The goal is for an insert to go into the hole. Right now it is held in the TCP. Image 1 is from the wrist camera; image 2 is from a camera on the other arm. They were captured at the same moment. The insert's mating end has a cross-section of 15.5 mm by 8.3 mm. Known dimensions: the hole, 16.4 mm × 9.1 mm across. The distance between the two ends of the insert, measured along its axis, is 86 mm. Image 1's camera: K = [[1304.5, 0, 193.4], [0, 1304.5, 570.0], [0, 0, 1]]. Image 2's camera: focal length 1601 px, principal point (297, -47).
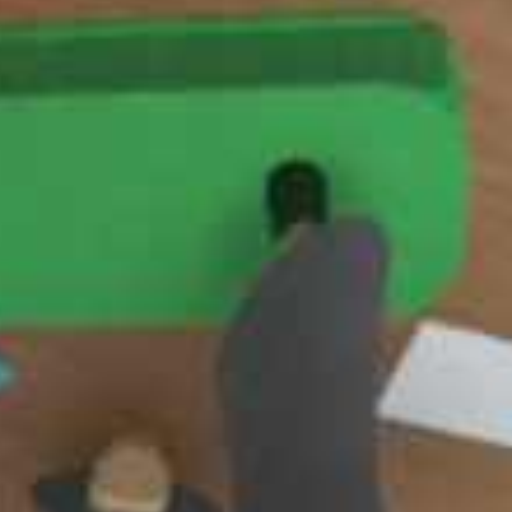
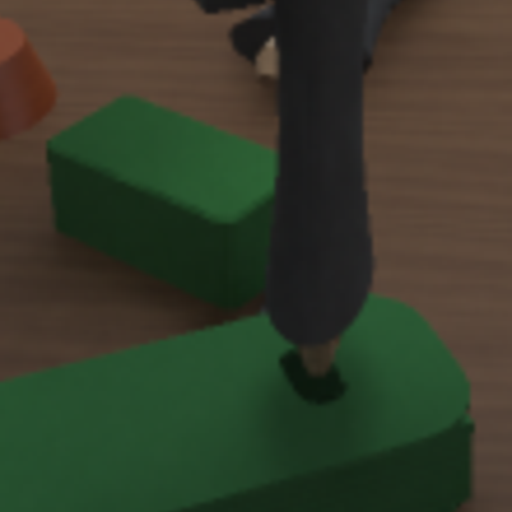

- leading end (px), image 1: (297, 239)
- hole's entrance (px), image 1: (296, 206)

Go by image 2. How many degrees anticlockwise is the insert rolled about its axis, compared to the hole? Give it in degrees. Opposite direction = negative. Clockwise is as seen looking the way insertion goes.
-28.3

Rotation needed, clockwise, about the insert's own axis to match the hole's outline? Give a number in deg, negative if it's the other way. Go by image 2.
-28.3
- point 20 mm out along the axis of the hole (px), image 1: (294, 294)
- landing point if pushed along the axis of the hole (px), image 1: (298, 221)
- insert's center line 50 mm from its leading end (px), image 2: (320, 110)
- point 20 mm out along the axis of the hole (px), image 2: (310, 279)
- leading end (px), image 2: (319, 362)
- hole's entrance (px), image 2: (312, 373)

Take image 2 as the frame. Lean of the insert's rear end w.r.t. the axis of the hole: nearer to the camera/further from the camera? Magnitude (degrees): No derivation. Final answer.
further, 0.5 degrees
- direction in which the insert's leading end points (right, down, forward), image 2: [0.00, 0.91, 0.41]
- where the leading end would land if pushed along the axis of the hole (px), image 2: (319, 382)

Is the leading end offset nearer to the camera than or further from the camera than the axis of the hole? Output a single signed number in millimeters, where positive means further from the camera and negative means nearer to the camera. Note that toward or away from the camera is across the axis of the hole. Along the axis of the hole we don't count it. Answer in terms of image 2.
-2

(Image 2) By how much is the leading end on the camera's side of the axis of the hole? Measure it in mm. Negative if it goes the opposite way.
2
